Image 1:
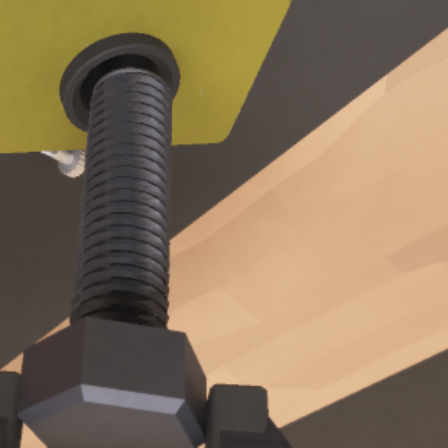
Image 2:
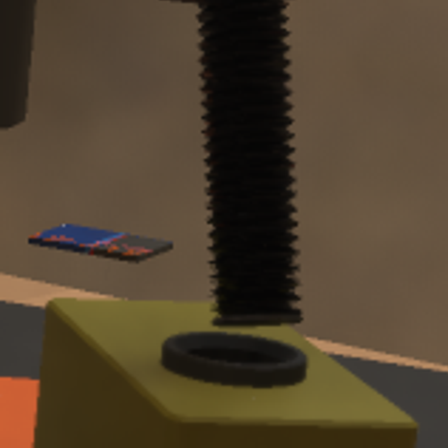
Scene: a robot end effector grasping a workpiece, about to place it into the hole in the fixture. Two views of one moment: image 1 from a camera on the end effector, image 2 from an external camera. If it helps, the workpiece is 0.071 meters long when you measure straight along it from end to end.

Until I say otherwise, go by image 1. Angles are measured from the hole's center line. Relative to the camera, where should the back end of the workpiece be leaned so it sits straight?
Away from the camera
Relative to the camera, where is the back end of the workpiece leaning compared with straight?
Toward the camera
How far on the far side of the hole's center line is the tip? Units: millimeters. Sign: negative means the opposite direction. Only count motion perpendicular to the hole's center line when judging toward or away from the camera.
-3.2
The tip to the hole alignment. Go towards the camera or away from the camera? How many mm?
Away, 3.2 mm
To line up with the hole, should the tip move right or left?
Left
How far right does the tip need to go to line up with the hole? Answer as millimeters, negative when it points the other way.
-1.4
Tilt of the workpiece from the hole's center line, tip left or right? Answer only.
Right
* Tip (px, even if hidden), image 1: [131, 96]
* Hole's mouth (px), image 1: [122, 93]
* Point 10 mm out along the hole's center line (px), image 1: [137, 129]
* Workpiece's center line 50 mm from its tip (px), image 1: [119, 317]
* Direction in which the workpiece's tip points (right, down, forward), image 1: [0.06, -0.83, 0.56]
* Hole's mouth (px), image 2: [235, 348]
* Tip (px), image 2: [257, 324]
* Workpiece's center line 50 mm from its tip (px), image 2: [243, 38]
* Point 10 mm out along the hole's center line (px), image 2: [241, 292]
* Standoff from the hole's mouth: 4.4 mm
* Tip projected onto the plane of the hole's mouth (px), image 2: [254, 348]
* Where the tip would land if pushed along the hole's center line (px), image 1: [125, 80]
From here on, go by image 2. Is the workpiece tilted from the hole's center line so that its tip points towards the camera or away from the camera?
Towards
